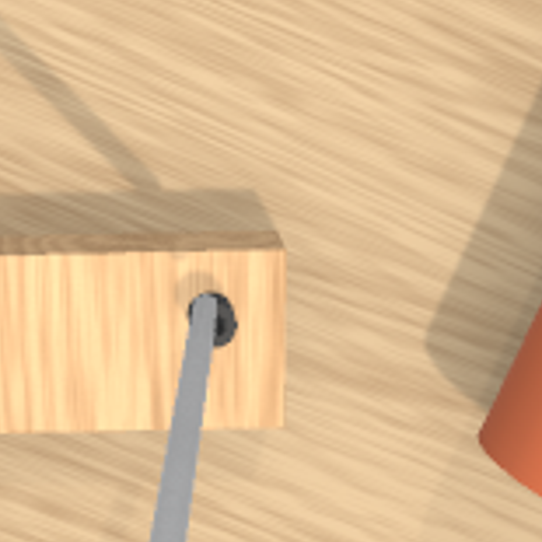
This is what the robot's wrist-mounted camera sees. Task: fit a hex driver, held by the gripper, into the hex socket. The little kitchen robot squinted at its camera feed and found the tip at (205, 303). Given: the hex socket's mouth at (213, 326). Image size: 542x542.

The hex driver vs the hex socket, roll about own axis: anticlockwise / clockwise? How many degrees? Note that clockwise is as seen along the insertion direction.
Can't tell exactly from this view: probably between 25 deg clockwise and 10 deg anticlockwise. A closer look or another angle would help.
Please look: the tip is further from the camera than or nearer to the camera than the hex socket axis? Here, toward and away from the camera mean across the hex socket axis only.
Nearer
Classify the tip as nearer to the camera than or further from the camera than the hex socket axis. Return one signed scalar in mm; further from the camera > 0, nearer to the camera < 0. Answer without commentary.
-5
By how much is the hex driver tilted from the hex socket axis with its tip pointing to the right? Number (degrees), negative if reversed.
9
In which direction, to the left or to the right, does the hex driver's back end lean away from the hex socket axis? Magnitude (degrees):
9 deg left
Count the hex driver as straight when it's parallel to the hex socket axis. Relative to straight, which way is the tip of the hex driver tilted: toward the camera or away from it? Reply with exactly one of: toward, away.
toward
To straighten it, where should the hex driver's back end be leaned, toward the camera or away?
It should be leaned toward the camera.
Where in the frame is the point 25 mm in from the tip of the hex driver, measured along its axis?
(192, 387)
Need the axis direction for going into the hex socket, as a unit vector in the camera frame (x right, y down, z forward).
[0.01, -0.23, 0.97]
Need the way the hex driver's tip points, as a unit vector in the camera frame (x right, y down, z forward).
[0.16, -0.32, 0.94]
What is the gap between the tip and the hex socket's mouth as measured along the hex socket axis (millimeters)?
3
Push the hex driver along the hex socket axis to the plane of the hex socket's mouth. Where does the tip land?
(204, 296)
